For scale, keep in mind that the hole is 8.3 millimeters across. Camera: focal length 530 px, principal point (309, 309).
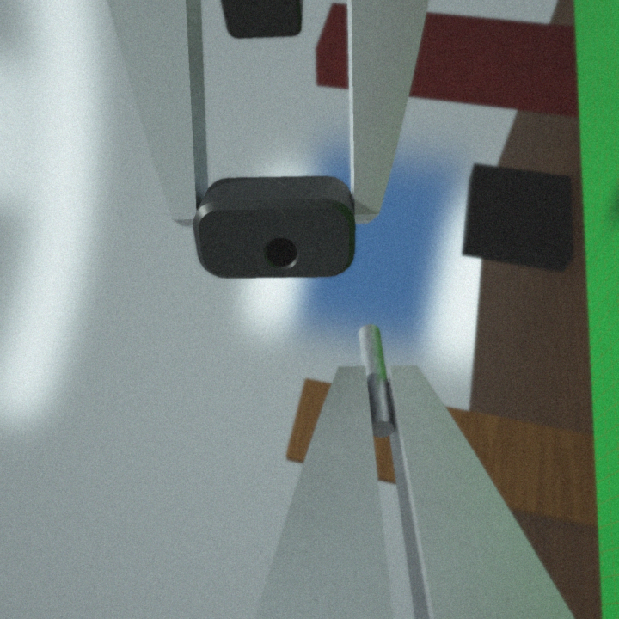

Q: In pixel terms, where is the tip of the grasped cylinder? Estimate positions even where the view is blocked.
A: (369, 332)

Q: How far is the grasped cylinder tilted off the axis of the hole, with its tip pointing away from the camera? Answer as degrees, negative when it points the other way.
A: -1.8

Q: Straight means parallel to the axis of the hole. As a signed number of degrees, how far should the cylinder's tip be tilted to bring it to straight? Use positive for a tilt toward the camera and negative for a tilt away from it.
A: -1.8°

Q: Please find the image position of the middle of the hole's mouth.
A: (281, 253)

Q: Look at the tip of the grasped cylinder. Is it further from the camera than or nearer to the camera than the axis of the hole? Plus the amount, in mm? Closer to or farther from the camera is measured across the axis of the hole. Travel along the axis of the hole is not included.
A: Further, 25.7 mm

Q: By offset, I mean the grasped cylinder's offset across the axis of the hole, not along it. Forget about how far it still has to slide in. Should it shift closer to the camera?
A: Yes

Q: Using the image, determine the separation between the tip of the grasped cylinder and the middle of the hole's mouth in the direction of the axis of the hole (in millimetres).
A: 0.9 mm

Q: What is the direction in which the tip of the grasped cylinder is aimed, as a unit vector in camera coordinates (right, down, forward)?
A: [0.02, -0.57, 0.82]

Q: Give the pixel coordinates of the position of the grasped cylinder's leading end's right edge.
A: (380, 331)

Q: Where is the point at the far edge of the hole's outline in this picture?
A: (282, 267)

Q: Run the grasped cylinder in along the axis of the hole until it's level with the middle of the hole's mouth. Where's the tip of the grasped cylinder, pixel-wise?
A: (369, 330)
